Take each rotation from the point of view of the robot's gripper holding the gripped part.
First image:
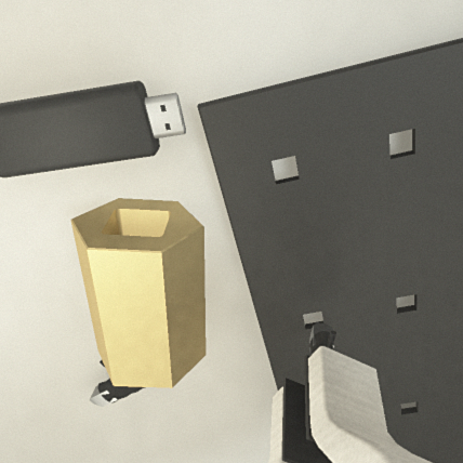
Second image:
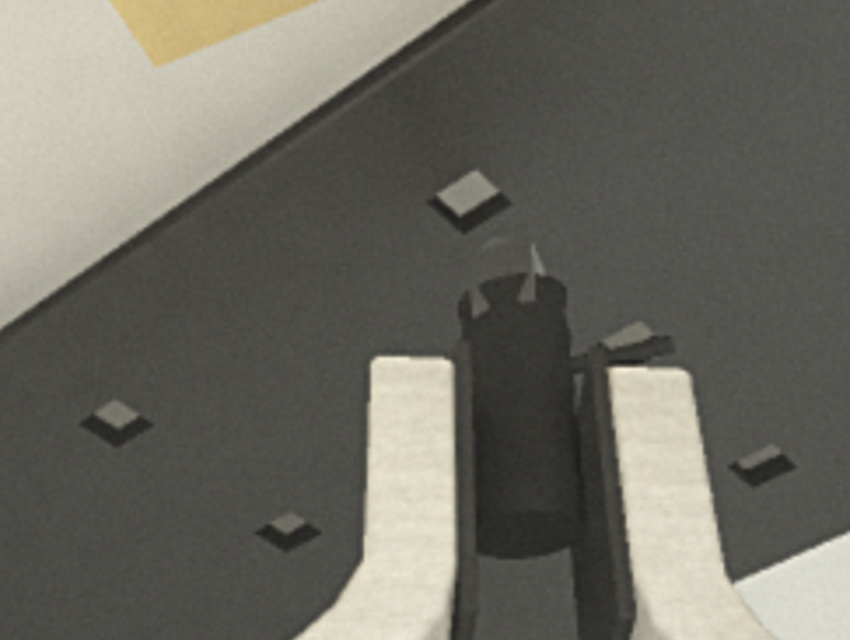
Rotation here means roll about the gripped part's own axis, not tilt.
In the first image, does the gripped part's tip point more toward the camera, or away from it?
Away

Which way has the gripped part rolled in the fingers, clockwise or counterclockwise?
Counterclockwise

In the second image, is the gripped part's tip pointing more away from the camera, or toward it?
Away
